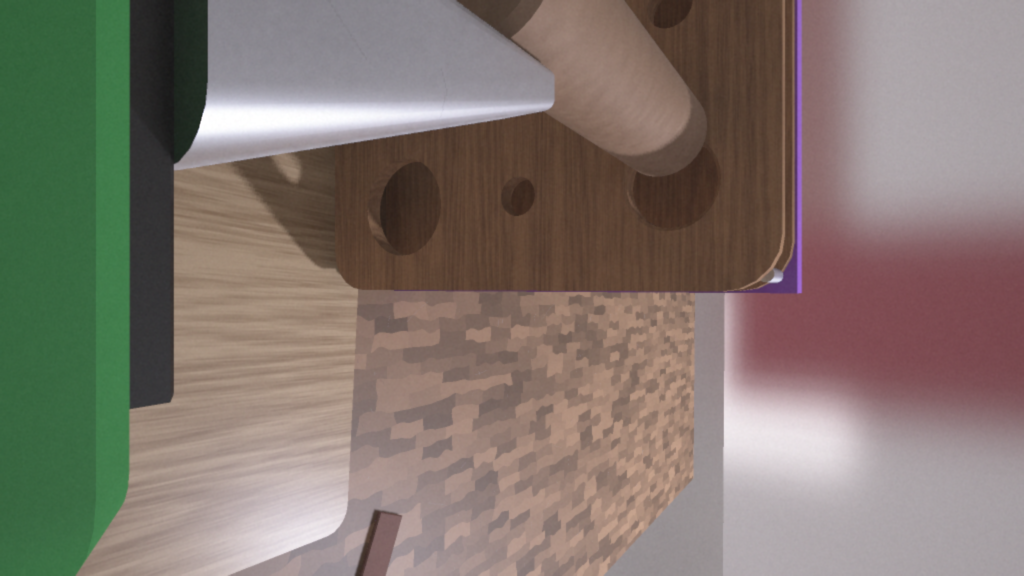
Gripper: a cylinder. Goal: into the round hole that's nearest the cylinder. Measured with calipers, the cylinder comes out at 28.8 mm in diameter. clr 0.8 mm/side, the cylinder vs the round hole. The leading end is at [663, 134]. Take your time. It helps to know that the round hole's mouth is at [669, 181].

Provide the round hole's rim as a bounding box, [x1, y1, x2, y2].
[626, 135, 716, 227]

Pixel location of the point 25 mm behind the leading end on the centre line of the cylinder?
[638, 111]

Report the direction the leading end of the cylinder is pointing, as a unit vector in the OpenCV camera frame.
[0.51, 0.03, 0.86]

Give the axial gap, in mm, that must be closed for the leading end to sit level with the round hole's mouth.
1.8 mm

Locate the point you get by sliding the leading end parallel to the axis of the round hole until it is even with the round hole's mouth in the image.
[665, 135]

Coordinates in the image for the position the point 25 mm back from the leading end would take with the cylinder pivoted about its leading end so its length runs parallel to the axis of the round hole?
[638, 114]

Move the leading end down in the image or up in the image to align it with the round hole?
Down

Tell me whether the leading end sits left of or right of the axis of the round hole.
Left

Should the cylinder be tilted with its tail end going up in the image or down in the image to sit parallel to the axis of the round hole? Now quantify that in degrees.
2 deg down
